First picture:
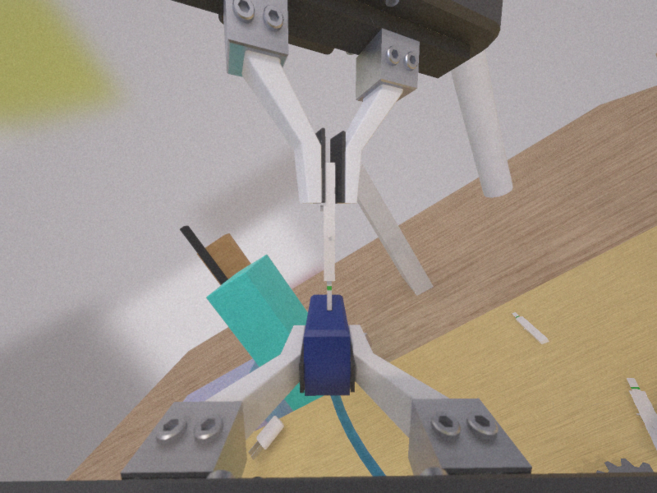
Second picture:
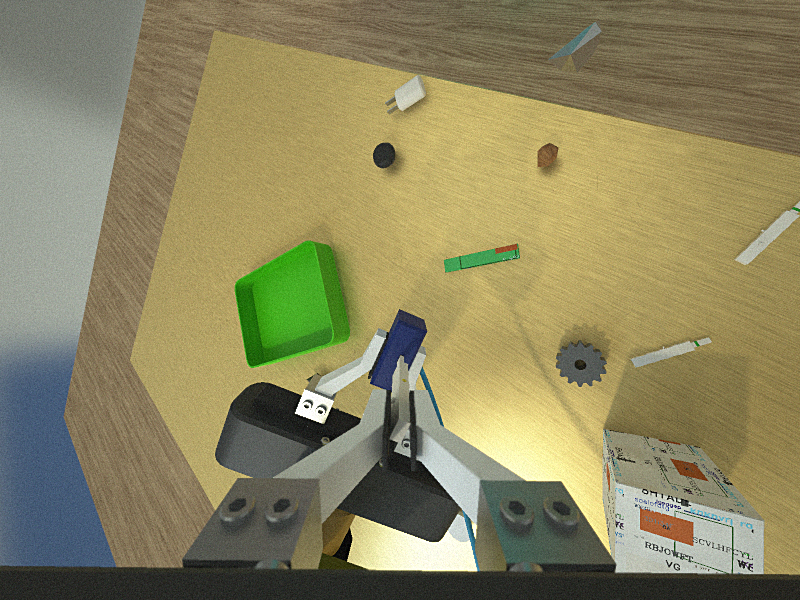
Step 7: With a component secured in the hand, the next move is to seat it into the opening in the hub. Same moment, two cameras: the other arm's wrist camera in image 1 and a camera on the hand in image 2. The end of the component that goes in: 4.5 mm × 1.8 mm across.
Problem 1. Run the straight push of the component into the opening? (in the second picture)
Yes. It's lined up and straight, so push it straight in.
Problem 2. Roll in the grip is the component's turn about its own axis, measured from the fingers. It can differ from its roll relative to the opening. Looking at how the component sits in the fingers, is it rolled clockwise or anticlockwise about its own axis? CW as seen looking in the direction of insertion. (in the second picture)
Clockwise
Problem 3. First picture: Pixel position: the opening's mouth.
[329, 308]
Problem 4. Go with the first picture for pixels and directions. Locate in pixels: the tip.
[329, 308]
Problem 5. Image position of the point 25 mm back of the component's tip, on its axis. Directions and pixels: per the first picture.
[329, 247]
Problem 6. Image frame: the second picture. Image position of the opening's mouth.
[400, 359]
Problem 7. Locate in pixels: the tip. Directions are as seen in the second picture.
[400, 359]
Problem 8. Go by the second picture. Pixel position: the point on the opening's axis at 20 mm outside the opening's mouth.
[400, 377]
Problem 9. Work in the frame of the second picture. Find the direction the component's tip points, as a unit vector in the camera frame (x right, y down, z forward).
[0.00, -0.20, 0.98]
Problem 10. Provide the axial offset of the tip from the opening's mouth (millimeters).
0.2
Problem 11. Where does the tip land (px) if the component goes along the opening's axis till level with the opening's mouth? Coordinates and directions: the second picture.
[400, 359]
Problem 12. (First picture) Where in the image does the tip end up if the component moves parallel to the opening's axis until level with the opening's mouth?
[329, 308]
